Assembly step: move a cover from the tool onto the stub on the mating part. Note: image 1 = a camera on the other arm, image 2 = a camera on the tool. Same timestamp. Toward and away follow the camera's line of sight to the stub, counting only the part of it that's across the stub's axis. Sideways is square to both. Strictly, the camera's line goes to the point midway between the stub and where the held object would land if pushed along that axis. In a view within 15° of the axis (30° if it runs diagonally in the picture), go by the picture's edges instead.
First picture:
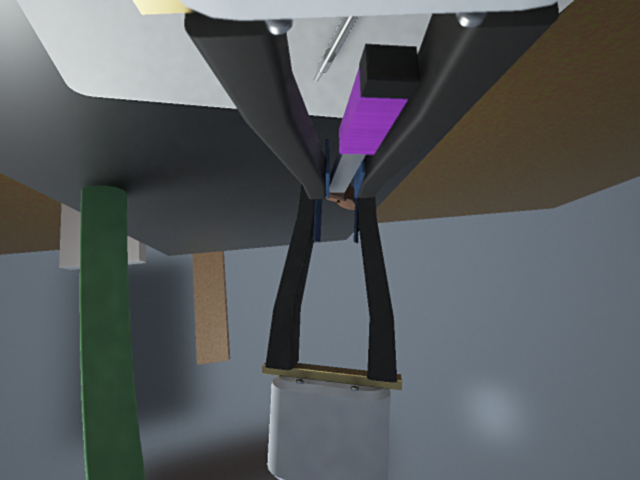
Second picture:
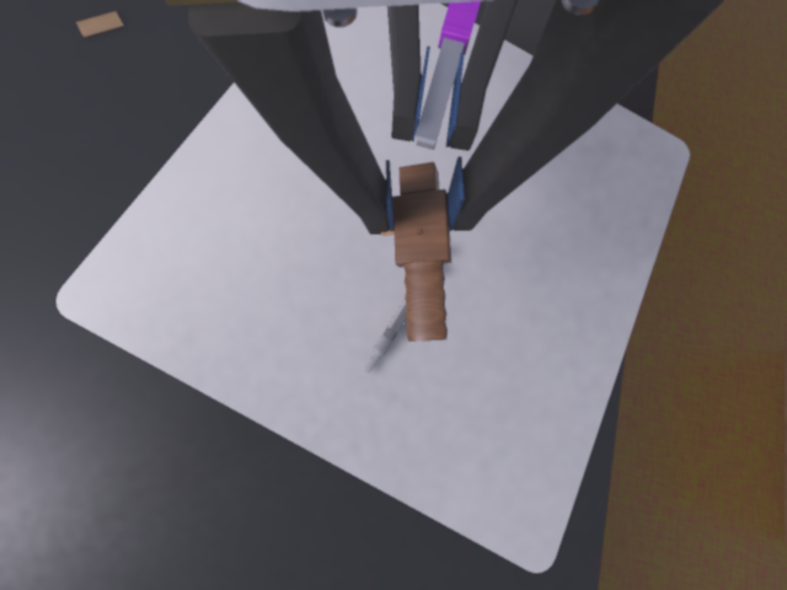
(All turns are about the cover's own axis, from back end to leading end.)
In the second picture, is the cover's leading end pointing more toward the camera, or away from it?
Away
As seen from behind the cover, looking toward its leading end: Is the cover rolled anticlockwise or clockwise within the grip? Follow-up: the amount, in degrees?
14.4 degrees anticlockwise
